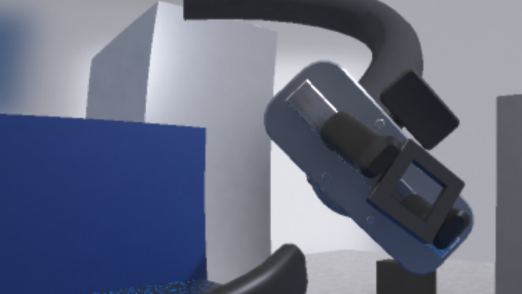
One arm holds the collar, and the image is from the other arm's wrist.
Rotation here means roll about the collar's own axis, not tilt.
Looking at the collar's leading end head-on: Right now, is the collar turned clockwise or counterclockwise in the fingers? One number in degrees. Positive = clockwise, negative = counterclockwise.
-7
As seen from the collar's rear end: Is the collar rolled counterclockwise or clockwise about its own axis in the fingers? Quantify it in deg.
7° clockwise
